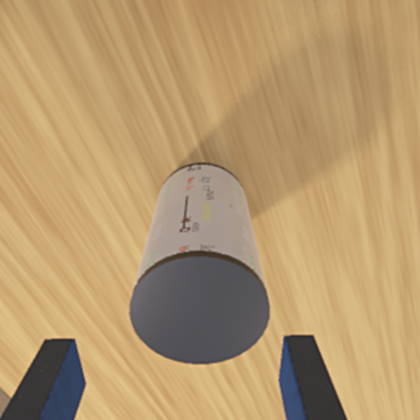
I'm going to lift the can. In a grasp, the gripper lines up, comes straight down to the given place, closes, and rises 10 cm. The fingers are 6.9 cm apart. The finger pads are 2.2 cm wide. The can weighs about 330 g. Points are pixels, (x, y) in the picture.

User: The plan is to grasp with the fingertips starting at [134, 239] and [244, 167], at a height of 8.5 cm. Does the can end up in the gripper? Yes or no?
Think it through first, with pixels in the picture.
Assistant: Way in: a finger hits the can at [132, 294].
Answer: No
